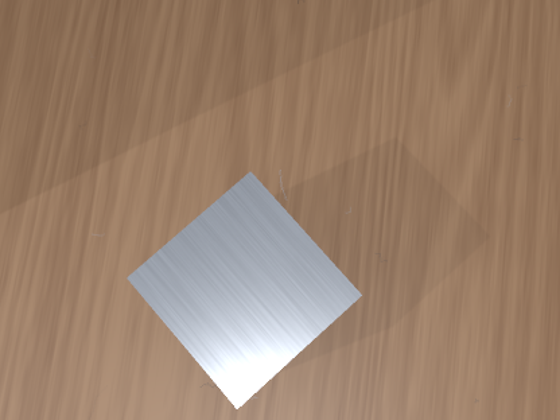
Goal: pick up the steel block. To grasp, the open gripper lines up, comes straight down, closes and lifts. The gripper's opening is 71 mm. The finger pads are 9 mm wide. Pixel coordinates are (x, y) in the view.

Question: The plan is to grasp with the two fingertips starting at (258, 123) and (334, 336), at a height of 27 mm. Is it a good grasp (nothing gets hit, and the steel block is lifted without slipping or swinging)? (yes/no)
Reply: no
